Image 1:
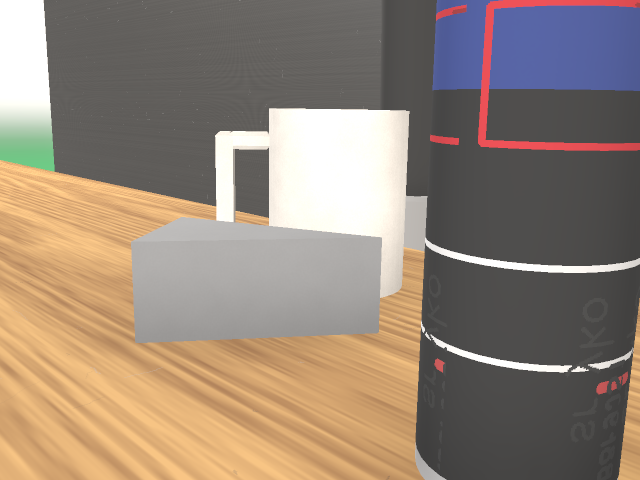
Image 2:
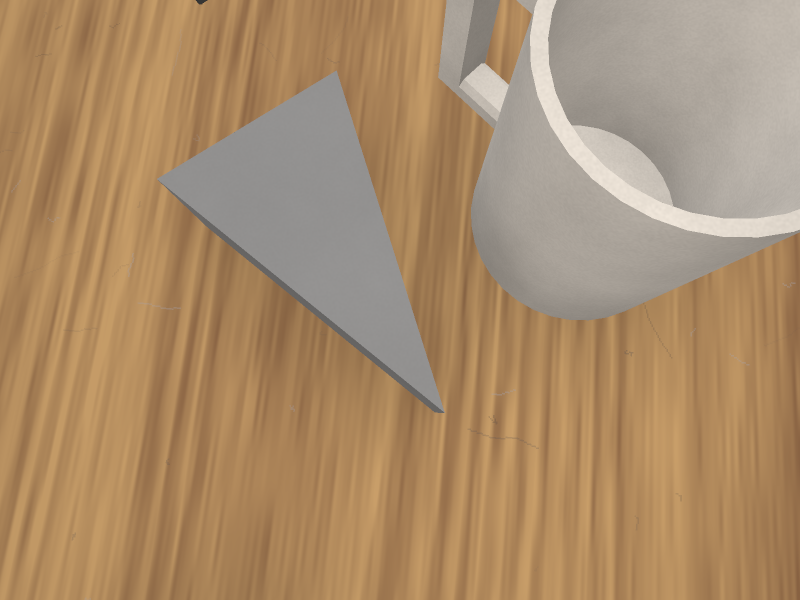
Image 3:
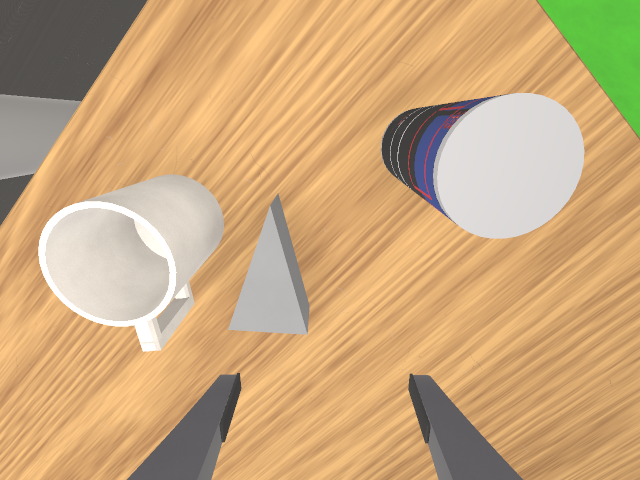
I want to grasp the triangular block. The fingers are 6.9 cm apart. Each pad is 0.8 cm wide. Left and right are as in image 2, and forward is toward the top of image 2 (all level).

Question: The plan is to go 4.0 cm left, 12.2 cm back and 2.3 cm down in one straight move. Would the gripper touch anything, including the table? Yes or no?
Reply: Yes
